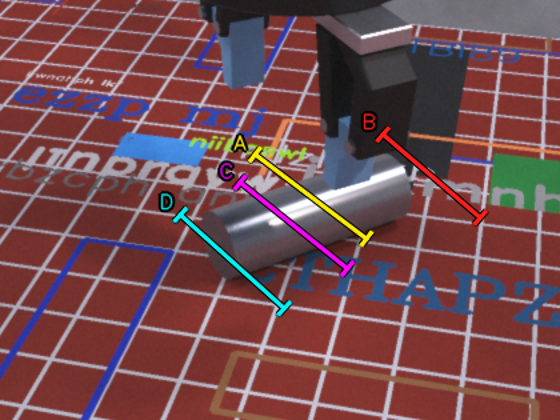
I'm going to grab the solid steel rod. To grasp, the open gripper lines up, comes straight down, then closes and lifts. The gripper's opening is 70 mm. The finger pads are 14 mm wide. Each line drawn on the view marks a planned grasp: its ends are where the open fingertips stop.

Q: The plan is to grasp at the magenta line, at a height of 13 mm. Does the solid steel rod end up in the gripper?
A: Yes
